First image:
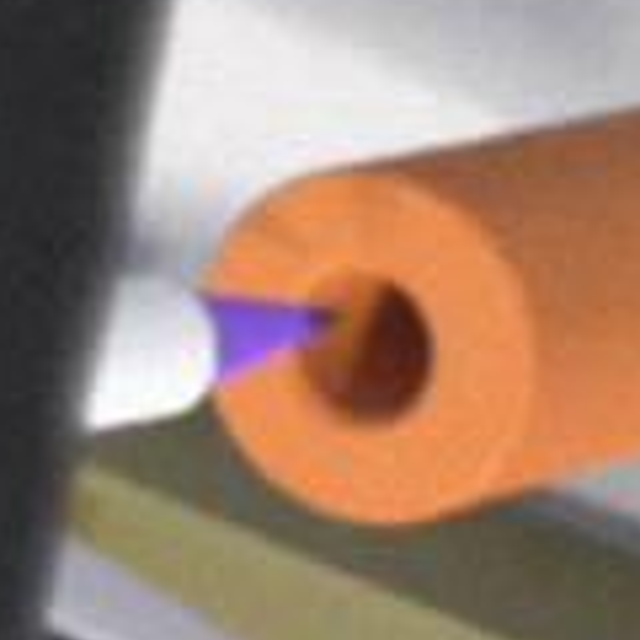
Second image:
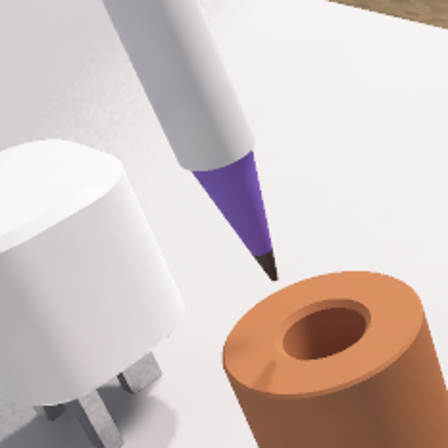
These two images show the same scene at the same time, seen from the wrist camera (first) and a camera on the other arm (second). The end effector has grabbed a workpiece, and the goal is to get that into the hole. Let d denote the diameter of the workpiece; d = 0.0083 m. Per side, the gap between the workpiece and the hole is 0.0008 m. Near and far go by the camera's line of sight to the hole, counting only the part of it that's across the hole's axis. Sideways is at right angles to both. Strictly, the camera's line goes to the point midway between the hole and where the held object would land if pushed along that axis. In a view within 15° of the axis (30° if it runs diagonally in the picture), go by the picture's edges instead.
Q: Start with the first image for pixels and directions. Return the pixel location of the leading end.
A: (336, 314)
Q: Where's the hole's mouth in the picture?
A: (354, 345)
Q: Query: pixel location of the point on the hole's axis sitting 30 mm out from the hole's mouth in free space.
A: (51, 420)
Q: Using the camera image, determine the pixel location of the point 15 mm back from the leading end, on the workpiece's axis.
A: (182, 340)
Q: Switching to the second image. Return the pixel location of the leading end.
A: (274, 279)
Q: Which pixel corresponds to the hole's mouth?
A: (322, 328)
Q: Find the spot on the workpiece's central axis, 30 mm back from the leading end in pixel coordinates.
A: (169, 42)
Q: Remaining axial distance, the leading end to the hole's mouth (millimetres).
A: 6.4 mm
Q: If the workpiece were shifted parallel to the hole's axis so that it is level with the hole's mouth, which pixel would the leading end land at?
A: (291, 322)
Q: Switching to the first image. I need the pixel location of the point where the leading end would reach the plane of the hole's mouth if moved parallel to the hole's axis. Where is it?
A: (397, 300)
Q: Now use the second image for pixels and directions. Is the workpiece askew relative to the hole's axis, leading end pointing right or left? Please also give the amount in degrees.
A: right, 2 degrees
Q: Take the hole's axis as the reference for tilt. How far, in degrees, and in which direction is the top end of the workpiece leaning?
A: 2° to the left
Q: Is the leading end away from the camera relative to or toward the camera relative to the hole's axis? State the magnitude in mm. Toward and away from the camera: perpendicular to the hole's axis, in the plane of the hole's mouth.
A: away, 3.2 mm
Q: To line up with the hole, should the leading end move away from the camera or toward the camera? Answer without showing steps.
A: toward
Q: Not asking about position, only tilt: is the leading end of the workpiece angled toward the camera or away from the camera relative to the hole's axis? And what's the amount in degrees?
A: away, 1 degree
